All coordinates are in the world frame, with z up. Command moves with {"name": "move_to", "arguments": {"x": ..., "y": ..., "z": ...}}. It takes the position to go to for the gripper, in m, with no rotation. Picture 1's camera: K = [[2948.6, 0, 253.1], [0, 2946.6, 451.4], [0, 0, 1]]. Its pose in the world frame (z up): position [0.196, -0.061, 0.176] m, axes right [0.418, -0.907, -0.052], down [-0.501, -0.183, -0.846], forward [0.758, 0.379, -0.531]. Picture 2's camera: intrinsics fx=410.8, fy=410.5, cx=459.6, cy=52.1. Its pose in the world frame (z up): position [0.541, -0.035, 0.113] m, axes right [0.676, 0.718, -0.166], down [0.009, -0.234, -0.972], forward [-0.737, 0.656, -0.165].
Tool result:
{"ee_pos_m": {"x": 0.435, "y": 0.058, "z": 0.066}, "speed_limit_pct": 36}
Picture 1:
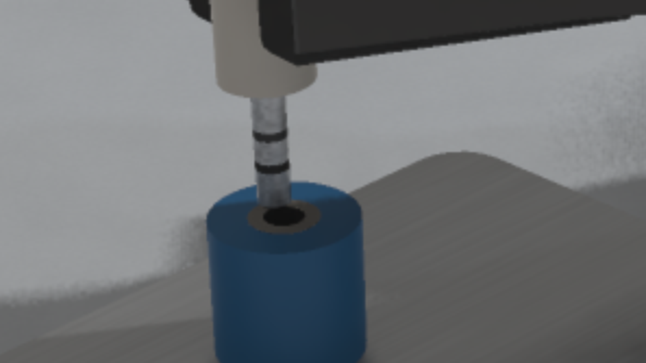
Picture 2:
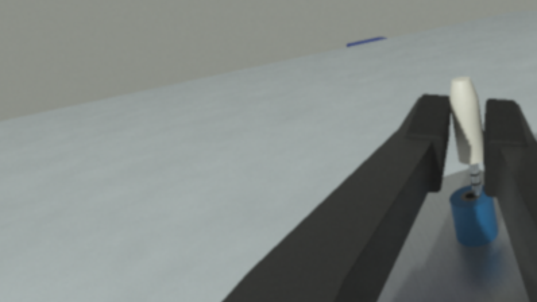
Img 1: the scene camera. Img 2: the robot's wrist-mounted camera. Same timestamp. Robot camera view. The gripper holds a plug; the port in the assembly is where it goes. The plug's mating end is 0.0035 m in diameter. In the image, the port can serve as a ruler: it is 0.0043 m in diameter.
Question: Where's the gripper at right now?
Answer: {"x": 0.435, "y": 0.058, "z": 0.066}
